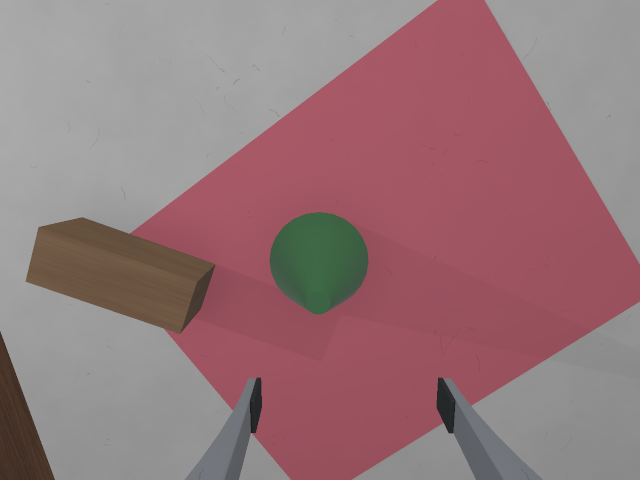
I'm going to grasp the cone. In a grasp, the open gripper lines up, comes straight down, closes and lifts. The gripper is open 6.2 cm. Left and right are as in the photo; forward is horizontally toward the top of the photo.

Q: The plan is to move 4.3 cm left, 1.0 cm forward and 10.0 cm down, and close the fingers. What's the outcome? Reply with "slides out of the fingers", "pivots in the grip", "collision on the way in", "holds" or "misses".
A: collision on the way in
